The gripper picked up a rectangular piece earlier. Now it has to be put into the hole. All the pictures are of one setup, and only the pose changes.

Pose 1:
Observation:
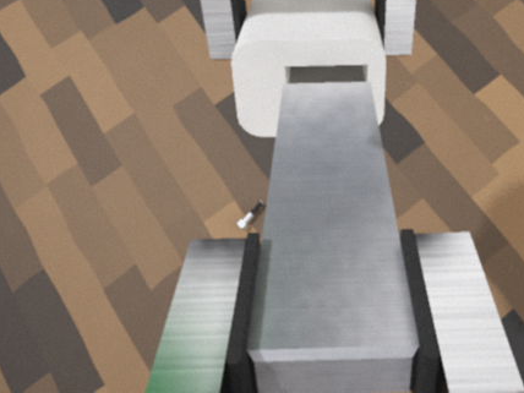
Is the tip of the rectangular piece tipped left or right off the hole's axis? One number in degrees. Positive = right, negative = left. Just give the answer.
0.0
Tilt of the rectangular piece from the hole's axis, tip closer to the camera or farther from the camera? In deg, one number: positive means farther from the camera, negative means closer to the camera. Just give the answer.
0.0
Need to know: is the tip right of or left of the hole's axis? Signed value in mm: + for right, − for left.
0.0
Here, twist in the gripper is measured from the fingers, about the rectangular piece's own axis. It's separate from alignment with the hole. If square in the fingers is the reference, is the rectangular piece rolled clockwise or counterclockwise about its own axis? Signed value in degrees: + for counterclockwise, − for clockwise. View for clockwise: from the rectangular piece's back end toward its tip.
0.0
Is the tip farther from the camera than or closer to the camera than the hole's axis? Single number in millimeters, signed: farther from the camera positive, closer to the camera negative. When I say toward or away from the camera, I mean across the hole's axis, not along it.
0.0
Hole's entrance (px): (326, 81)
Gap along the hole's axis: 10.9 mm

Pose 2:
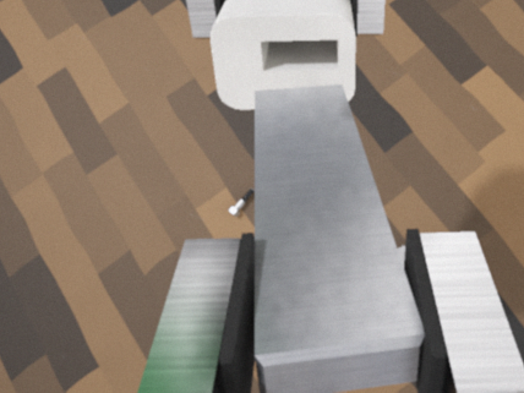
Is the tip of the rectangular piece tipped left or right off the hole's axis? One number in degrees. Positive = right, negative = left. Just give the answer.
-6.2
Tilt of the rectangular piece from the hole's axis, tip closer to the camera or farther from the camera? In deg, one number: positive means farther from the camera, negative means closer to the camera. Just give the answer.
+1.7
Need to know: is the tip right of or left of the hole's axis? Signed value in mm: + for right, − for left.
+0.8
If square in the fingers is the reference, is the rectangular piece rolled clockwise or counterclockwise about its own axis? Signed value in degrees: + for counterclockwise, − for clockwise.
+0.1
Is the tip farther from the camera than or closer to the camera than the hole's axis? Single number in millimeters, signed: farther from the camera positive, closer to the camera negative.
+4.1
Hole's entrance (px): (300, 55)
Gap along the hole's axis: 25.5 mm

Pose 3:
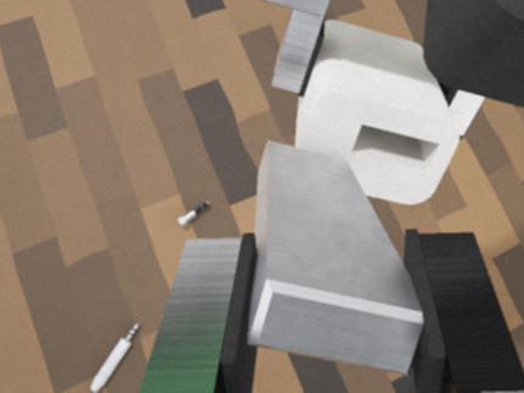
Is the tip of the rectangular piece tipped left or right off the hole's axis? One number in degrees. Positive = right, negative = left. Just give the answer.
-7.5
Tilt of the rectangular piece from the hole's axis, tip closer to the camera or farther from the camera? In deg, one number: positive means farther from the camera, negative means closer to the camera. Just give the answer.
+19.3
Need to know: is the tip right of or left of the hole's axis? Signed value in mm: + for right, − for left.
-30.6
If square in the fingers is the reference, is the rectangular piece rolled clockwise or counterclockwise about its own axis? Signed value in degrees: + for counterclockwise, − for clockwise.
-17.8
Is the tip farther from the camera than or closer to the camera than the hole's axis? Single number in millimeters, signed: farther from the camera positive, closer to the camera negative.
+1.6
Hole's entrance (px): (395, 148)
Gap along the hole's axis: 3.2 mm

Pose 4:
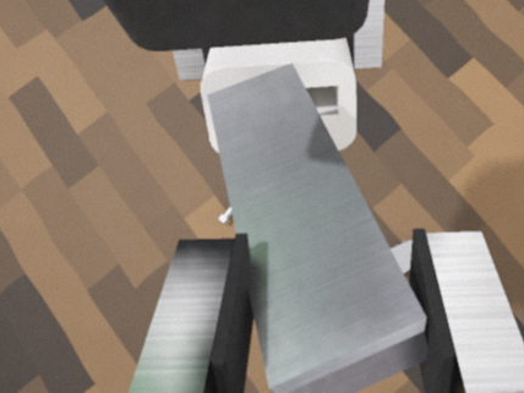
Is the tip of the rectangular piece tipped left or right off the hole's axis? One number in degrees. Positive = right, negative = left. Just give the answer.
-13.0
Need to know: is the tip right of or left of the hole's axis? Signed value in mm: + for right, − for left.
-13.5
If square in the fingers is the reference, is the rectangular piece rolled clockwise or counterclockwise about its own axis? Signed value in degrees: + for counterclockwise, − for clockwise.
+13.2
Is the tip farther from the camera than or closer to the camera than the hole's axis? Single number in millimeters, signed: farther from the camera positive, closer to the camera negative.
-9.7
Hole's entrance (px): (297, 102)
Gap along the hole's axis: 9.3 mm

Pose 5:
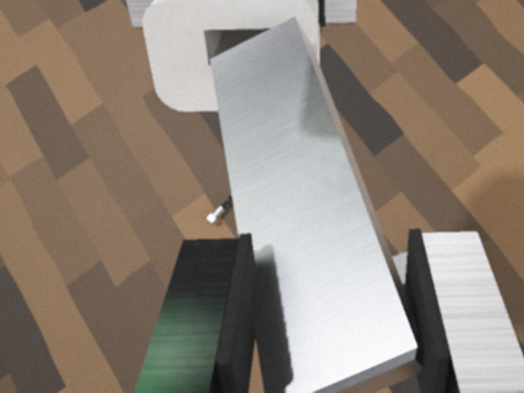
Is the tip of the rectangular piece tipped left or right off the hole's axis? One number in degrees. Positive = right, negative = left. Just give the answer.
-18.4
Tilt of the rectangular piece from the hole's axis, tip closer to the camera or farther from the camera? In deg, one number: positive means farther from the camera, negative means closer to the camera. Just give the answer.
-11.4
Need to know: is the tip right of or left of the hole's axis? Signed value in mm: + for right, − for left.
+2.4
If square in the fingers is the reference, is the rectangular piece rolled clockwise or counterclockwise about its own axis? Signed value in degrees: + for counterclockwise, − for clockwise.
+21.3
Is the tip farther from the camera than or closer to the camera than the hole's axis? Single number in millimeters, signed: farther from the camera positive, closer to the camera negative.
-2.1
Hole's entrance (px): (252, 47)
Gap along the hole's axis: 3.9 mm

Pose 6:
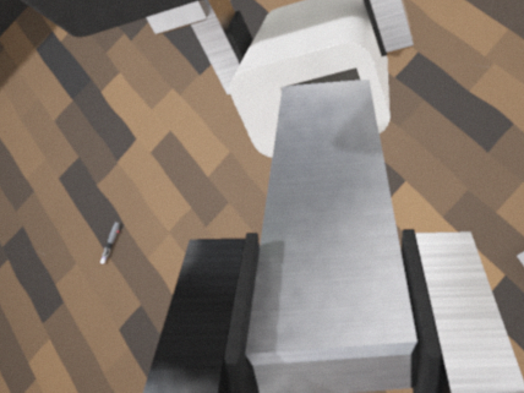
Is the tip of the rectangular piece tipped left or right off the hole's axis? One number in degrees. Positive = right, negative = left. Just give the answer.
-5.3
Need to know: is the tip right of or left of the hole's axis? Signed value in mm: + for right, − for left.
+1.6
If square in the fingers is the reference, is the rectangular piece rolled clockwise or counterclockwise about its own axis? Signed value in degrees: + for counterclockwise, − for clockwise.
+3.9
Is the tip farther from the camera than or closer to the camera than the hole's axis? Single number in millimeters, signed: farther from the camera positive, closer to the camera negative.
-4.6
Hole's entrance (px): (322, 92)
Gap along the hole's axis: 11.1 mm
